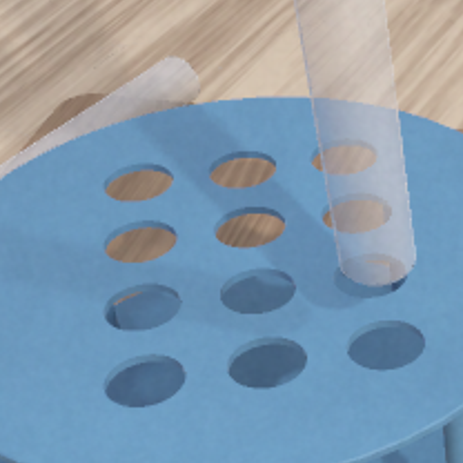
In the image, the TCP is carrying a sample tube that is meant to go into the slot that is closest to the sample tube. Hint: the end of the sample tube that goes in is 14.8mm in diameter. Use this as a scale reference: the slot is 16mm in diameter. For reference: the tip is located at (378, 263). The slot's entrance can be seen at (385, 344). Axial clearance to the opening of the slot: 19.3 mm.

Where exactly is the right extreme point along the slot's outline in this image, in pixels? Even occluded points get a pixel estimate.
(424, 340)

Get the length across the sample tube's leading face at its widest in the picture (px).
69 px

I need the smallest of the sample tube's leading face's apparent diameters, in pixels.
43 px

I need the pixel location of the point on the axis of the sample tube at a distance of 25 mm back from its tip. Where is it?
(362, 155)

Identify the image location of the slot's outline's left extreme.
(346, 348)

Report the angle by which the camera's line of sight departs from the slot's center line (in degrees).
51 degrees

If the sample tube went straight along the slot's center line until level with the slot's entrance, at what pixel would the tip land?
(387, 340)

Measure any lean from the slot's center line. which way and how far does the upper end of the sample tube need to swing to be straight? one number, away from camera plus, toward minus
+3°

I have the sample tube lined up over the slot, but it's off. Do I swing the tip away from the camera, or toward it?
Toward the camera.
